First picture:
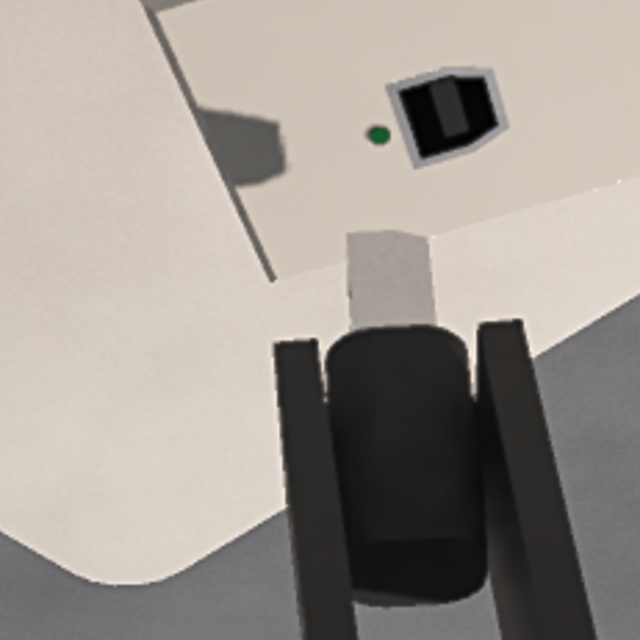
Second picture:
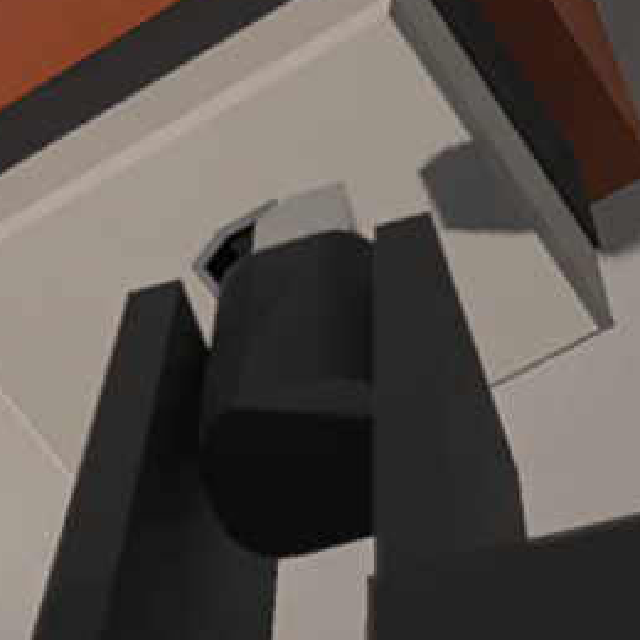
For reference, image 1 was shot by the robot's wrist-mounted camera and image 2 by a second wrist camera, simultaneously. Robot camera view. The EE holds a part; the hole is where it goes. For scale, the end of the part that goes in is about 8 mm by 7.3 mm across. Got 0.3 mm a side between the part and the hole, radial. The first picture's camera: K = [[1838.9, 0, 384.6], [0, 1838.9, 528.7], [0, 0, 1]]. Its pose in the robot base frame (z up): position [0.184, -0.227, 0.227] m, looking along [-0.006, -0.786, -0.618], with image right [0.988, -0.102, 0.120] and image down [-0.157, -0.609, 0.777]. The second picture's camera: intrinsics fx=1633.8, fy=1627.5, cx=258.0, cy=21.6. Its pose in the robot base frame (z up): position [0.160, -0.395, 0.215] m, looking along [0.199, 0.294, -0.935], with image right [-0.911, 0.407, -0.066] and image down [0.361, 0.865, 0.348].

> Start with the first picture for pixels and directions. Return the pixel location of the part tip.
[387, 258]

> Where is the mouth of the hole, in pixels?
[450, 113]

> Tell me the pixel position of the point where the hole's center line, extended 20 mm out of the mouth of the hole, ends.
[483, 263]

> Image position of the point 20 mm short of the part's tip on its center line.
[402, 436]

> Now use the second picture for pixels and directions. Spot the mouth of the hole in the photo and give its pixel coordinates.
[261, 271]

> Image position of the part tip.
[313, 240]

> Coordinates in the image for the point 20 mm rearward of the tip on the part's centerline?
[311, 359]

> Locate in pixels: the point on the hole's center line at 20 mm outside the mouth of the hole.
[244, 406]

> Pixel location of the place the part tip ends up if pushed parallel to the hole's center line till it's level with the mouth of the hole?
[317, 177]

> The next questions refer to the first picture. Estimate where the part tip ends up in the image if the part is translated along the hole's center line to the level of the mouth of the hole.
[373, 179]

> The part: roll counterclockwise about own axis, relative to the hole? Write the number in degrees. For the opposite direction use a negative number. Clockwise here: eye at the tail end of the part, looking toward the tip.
-15

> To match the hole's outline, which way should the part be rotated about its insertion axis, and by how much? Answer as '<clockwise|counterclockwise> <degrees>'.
counterclockwise 15

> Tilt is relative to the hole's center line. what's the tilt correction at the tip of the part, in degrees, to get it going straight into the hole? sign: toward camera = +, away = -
-4°

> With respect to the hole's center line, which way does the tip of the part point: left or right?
Right

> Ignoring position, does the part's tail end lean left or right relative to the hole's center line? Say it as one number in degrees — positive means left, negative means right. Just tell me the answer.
+4

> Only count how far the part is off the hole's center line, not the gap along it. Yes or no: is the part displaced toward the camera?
No

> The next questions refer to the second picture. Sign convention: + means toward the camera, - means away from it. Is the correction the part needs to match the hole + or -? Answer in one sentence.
The correction is -.
